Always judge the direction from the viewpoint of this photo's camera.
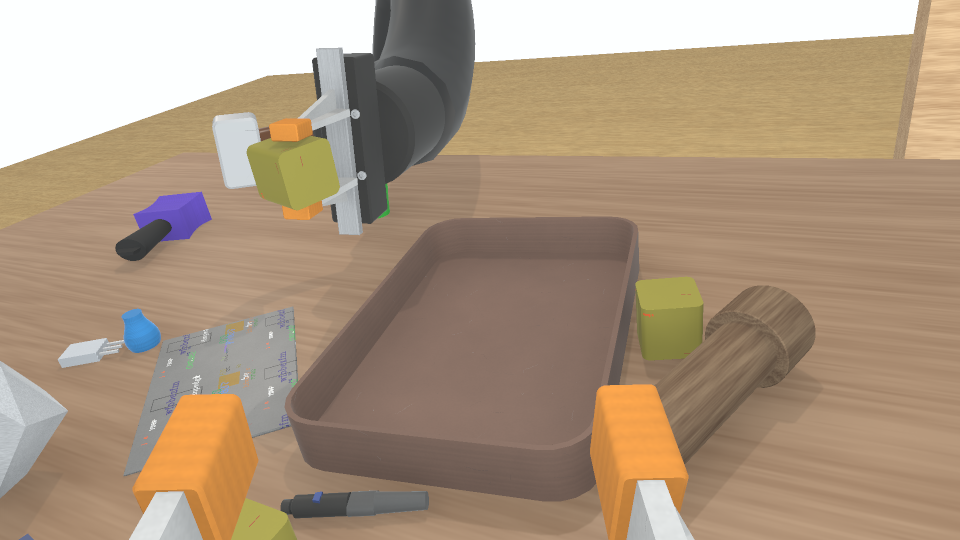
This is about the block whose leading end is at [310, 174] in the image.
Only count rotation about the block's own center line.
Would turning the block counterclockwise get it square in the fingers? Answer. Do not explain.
No
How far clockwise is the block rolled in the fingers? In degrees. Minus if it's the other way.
-8
